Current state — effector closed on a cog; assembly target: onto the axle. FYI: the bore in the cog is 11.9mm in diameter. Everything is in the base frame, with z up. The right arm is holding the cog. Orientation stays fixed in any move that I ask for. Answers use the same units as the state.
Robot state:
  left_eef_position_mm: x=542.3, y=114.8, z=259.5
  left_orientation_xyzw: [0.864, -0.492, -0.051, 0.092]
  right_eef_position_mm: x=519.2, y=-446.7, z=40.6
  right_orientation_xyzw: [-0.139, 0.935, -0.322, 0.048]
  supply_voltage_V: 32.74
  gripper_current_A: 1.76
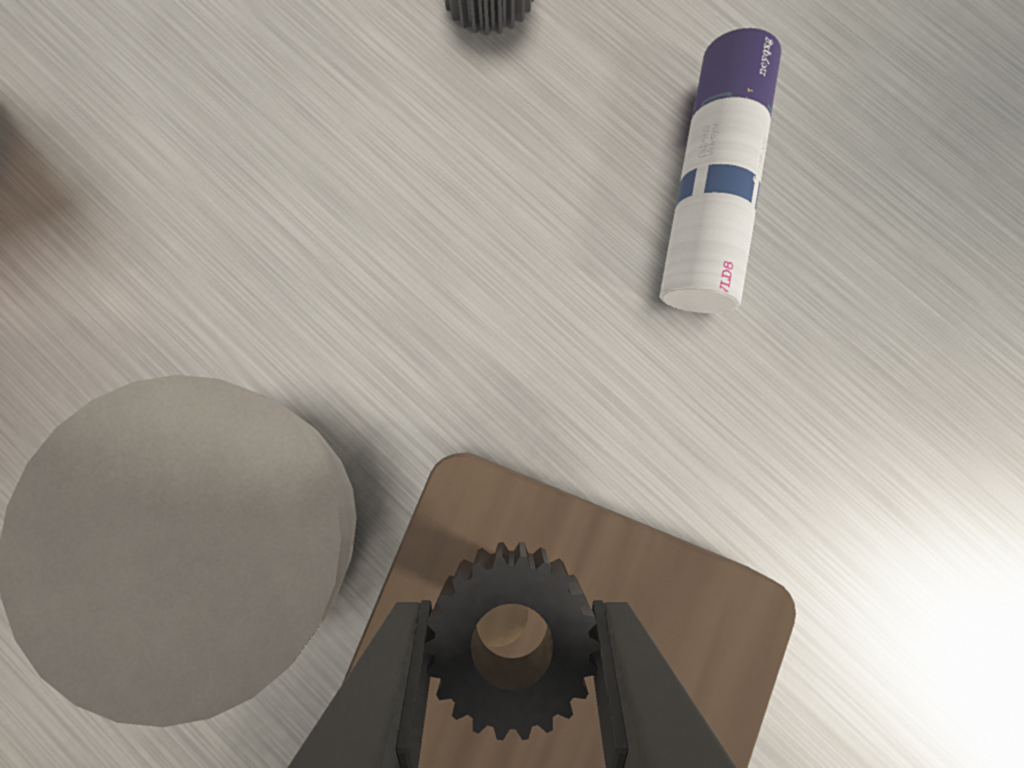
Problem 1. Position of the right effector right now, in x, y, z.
x=519.2, y=-446.7, z=40.6
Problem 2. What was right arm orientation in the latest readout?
[-0.139, 0.935, -0.322, 0.048]
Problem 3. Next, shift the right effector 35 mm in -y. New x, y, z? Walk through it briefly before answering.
Now at x=519.2, y=-446.7, z=40.6
Move by x=0.0, y=-35.0, z=0.0
x: 519.2 + 0.0 = 519.2
y: -446.7 - 35.0 = -481.7
z: 40.6 + 0.0 = 40.6
Answer: x=519.2, y=-481.7, z=40.6
